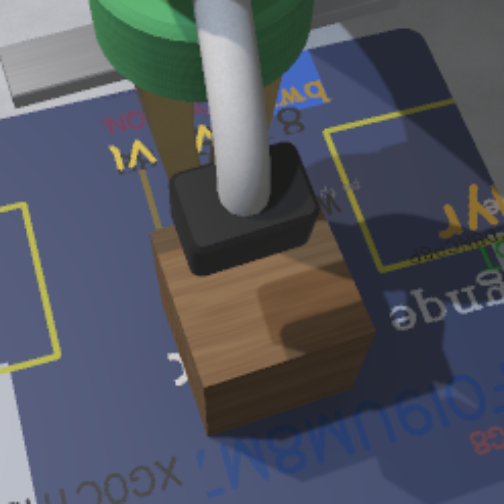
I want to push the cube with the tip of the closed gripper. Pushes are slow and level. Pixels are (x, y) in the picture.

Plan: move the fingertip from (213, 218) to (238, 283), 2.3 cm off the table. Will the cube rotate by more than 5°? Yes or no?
No
